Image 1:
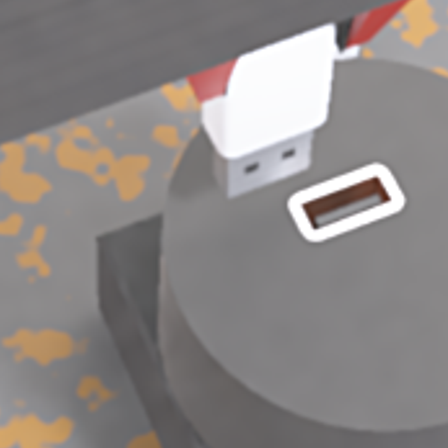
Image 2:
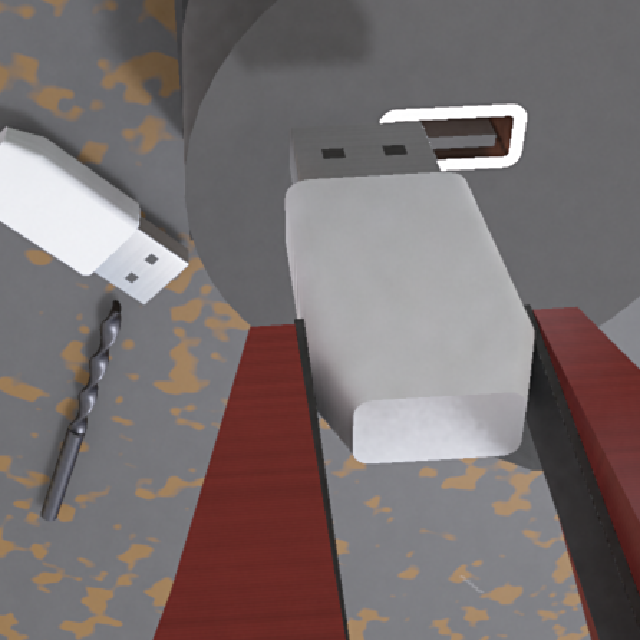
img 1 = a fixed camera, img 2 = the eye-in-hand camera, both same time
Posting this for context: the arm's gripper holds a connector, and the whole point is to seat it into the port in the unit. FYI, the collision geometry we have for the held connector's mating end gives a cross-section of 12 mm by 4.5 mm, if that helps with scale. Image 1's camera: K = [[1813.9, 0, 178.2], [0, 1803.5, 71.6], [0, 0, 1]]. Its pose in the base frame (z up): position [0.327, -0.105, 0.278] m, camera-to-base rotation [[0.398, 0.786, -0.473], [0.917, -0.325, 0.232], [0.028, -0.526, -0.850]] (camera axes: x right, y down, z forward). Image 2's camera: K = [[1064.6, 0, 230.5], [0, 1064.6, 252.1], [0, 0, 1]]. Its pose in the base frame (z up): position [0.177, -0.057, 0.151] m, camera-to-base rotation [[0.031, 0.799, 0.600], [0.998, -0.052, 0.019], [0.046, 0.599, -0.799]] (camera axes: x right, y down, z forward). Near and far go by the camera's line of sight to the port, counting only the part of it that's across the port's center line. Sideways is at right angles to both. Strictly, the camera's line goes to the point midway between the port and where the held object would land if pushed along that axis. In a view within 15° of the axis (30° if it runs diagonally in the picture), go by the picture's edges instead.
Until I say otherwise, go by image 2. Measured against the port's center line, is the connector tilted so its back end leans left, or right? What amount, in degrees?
1° right
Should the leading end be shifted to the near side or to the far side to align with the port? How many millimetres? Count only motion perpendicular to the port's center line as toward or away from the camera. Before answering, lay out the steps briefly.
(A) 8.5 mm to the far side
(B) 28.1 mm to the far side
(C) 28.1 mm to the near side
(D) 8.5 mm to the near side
Image 2: leading end at (354, 144), port at (450, 139)
Image 1: leading end at (261, 170), port at (346, 202)
Let g be the gap along the axis, d the offset away from image 2's camera, and s the offset to the right in image 2
s ≈ -8.8 mm
In image 2 it looks -2.9 mm out along the axis: 0.56 g + 0.83 d + 0.06 s = -2.9
In image 1 it looks 1.5 mm out along the axis: 0.48 g - 0.47 d + 0.74 s = 1.5
Solving: g = 8.4 mm, d = -8.5 mm
=> A
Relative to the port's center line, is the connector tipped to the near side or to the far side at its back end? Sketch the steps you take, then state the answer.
If it were straight, the connector would be seen about 32° from end-on
It's seen about 29° from end-on
Its back end leans 32 - 29 = 3° to the near side, so its leading end points to the far side
=> Near side
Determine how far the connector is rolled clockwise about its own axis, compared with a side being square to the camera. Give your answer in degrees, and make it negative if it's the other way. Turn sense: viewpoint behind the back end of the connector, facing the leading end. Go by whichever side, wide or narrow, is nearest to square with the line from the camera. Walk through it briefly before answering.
Across its leading end, its midline runs from (289, 148) to (419, 141)
Square to the camera, that would run from (291, 163) to (418, 125)
So it's rolled about 16° clockwise
=> 16
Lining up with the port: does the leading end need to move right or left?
Right
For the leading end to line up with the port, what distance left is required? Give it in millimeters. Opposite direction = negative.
-8.8
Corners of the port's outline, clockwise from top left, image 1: (297, 203), (378, 172), (395, 201), (313, 233)
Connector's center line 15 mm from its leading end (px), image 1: (265, 108)
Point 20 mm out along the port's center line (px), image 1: (363, 129)
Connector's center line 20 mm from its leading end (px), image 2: (390, 265)
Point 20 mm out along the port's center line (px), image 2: (499, 258)
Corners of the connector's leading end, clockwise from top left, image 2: (289, 126), (421, 118), (418, 162), (289, 170)
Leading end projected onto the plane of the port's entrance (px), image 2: (342, 100)
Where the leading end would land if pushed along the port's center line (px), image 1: (256, 200)
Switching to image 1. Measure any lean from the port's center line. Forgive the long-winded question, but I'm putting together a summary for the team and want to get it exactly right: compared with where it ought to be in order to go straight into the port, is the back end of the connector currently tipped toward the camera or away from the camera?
Away
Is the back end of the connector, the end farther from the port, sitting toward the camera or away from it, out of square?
Away from it
